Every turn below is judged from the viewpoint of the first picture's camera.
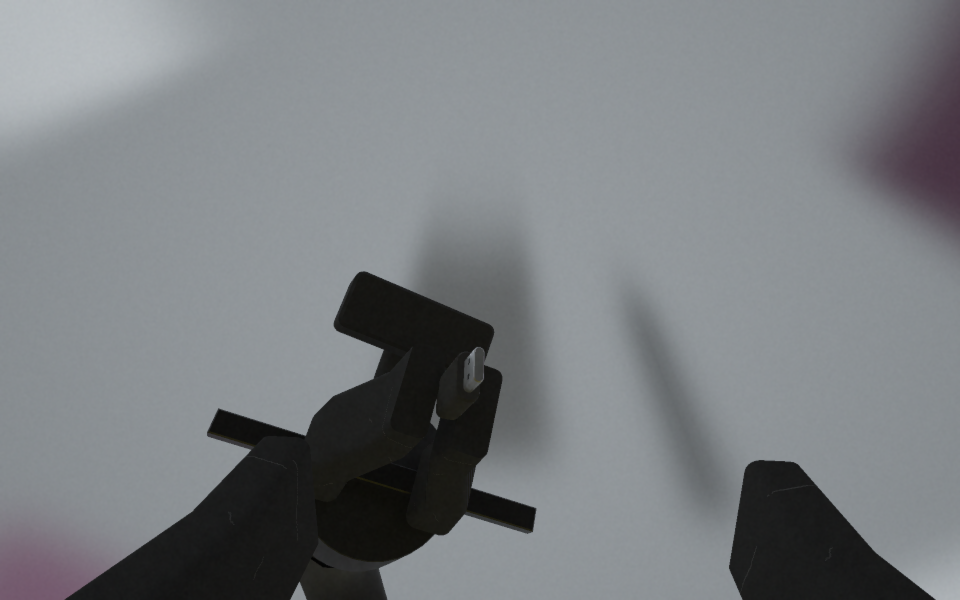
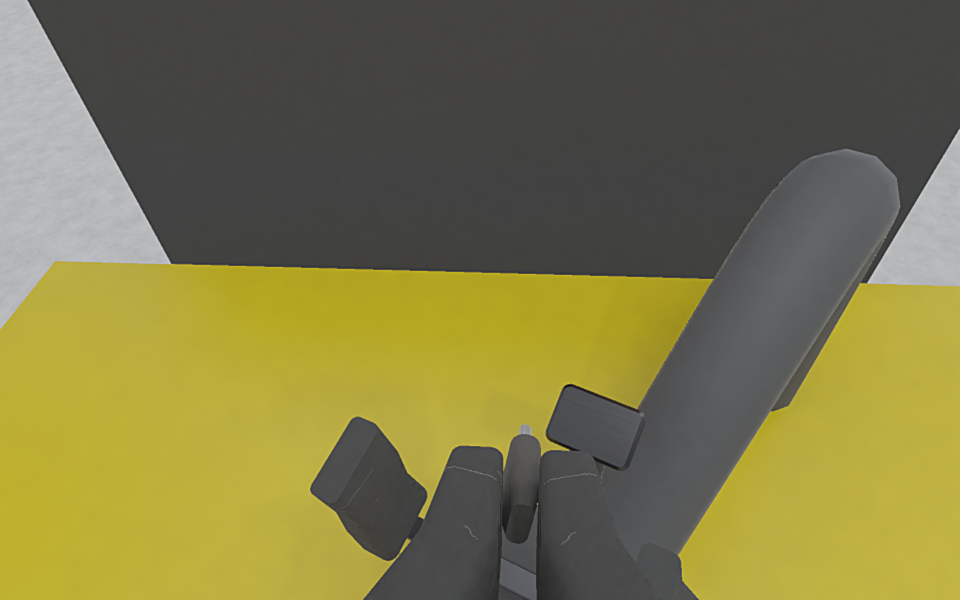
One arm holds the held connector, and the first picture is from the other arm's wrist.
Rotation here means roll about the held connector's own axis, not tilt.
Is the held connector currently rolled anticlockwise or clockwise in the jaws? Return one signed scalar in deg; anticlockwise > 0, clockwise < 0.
11

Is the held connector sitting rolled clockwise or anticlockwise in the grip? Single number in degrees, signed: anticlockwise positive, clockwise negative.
11
